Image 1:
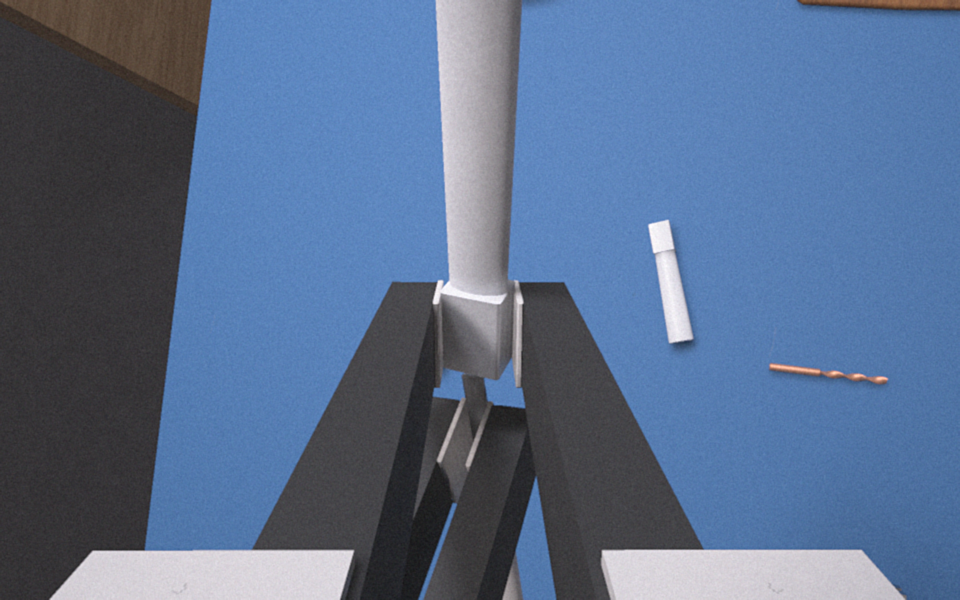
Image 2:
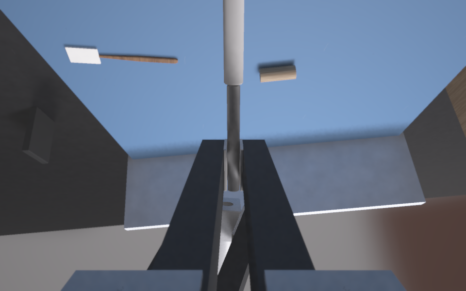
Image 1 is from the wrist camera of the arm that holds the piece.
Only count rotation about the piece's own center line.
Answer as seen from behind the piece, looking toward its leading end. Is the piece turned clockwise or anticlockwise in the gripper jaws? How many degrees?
21° clockwise
